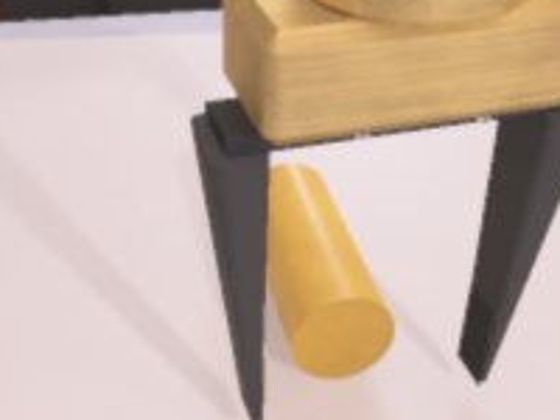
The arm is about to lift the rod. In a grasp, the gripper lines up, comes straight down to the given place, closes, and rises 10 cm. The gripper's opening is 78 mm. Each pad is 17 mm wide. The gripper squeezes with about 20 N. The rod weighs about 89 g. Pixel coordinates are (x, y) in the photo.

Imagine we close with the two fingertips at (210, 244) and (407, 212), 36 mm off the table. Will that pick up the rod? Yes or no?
No
